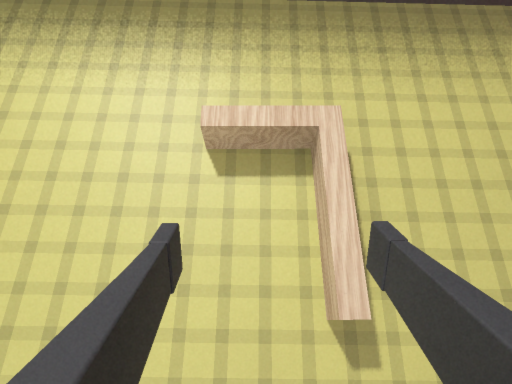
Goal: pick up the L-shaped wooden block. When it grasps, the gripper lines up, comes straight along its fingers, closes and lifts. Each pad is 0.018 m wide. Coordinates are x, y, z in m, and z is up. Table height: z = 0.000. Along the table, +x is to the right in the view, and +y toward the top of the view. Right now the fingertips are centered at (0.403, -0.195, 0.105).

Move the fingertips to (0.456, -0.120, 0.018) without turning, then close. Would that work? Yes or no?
Yes

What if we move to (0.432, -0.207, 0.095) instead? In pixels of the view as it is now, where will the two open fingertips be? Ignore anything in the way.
(254, 283) and (434, 281)

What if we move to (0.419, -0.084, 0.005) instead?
(238, 140) and (327, 140)
